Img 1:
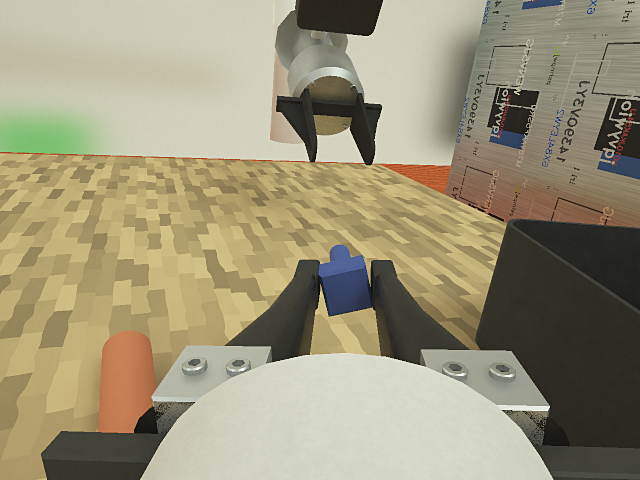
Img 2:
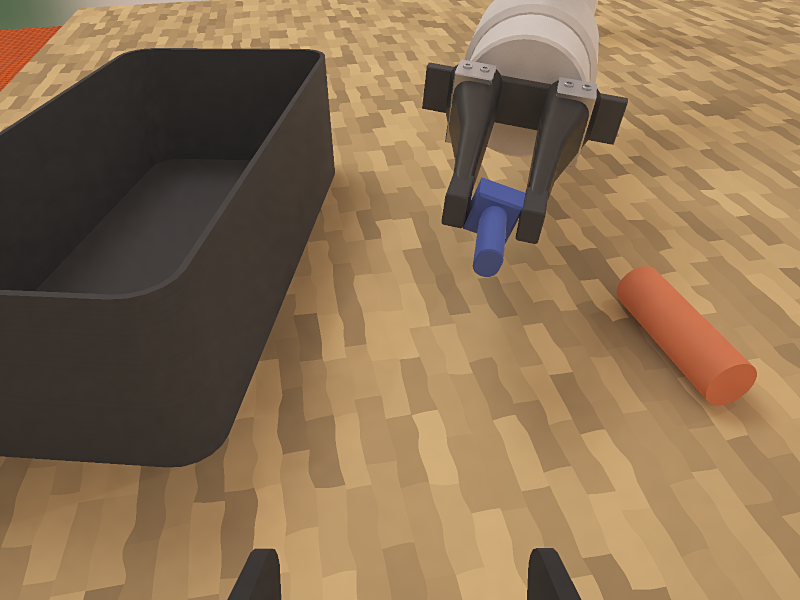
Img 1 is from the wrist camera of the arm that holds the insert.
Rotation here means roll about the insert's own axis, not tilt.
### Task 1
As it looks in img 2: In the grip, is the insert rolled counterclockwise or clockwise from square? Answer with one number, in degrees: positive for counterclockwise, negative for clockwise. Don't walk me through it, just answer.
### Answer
-12
